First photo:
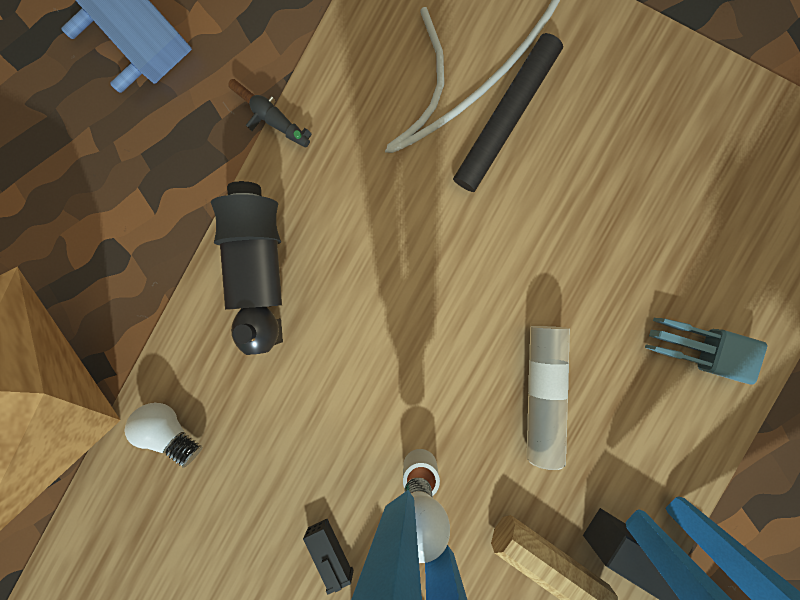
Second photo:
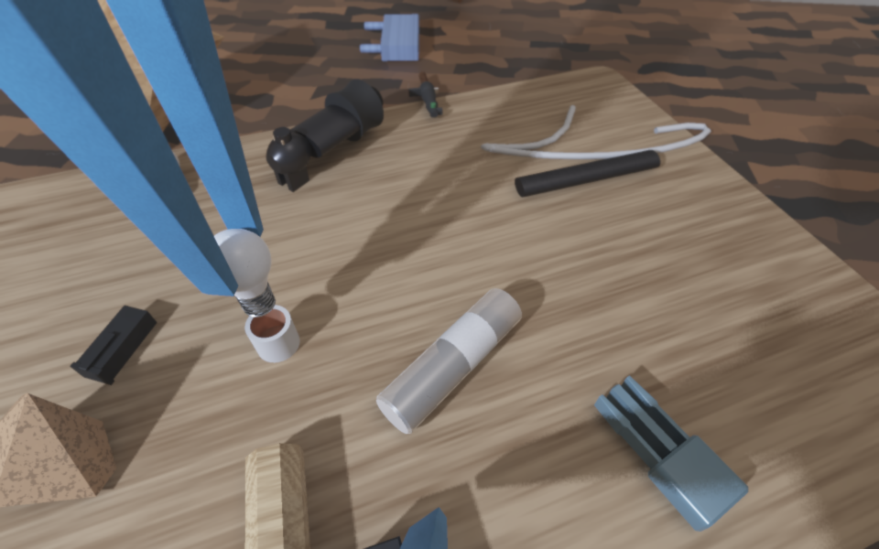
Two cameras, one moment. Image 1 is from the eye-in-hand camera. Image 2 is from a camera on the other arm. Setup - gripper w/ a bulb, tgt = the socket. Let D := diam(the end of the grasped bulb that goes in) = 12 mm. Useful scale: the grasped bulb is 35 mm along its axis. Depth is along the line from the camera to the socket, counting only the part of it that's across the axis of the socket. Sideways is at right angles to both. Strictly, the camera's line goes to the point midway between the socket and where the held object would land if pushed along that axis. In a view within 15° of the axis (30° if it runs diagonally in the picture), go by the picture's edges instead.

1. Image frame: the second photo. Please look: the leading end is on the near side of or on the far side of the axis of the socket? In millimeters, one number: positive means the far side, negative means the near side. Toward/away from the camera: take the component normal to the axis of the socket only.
2

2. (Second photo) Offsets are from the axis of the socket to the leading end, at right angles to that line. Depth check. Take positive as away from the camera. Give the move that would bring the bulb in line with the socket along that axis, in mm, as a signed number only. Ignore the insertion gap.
-2

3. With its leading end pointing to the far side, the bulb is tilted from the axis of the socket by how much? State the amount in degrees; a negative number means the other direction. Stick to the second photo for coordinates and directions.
1

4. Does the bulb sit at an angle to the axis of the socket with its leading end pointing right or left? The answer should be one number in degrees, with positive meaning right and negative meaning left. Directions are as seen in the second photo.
0
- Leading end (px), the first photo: x=417, y=490
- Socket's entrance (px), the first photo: x=421, y=481
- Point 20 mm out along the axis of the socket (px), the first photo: x=423, y=506
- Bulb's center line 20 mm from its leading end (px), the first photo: x=420, y=518
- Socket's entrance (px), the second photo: x=267, y=323
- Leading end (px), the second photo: x=259, y=304
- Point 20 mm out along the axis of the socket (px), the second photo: x=251, y=291
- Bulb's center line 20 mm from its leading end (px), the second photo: x=242, y=270
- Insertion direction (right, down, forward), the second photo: [0.00, 0.63, 0.78]
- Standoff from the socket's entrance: 9 mm
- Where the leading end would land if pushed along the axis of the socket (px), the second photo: x=266, y=318
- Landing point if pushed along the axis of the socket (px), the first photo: x=417, y=479

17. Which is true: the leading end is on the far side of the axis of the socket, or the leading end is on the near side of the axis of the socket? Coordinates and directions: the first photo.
Near side

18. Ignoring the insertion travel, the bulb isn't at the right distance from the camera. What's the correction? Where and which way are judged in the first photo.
Move it farther from the camera.
